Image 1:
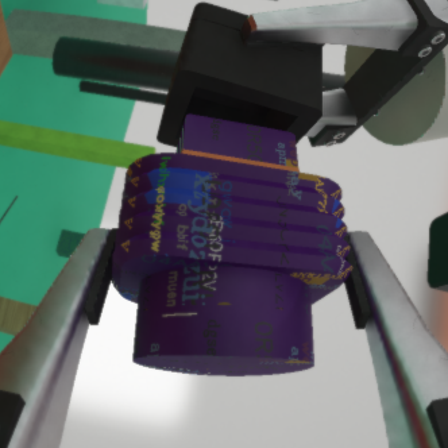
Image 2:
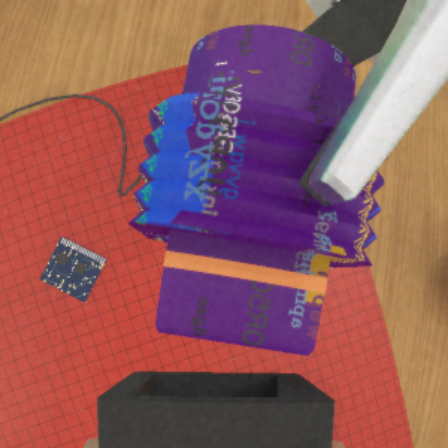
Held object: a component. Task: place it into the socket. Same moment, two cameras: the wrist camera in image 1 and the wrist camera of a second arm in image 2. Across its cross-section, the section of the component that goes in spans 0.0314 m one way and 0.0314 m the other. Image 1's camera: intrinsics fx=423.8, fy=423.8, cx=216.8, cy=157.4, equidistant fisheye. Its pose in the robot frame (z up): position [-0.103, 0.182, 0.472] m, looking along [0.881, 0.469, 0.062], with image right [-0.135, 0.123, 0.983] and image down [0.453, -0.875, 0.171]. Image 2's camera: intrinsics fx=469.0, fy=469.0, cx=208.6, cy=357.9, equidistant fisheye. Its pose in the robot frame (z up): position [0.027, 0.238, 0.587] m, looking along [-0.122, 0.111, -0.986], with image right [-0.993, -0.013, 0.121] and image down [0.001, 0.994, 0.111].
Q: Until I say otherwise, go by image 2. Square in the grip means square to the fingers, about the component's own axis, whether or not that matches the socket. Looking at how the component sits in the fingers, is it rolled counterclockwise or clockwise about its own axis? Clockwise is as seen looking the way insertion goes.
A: Clockwise
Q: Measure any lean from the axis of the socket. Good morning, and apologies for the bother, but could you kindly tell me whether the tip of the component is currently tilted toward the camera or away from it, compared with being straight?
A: Away
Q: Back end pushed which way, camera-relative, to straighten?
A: Away from the camera.
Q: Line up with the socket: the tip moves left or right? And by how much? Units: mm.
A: Left, 2.8 mm
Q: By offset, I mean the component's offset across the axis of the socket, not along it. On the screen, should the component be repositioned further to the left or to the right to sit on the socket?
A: It should be repositioned further to the left.
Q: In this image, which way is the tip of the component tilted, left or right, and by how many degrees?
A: Left, 8.7 degrees
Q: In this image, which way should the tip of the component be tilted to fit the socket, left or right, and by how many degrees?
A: Right, 8.7 degrees
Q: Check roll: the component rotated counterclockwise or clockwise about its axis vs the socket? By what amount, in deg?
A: Counterclockwise, 2.7°
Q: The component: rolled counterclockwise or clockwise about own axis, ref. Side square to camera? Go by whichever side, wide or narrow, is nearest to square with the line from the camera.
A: Counterclockwise
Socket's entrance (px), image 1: (232, 128)
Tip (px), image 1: (227, 153)
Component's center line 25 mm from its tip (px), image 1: (226, 227)
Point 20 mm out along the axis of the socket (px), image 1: (223, 183)
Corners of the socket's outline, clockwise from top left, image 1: (195, 86), (298, 116), (260, 161), (175, 138)
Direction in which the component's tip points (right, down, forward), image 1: [0.02, -0.81, 0.58]
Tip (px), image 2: (229, 334)
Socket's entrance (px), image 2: (216, 384)
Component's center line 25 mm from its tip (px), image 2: (247, 224)
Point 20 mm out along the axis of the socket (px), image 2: (217, 295)
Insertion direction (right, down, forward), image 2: [-0.01, 1.00, 0.09]
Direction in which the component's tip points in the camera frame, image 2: [-0.16, 0.97, 0.17]
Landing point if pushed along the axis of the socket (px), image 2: (228, 383)
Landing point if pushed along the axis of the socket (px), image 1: (232, 123)
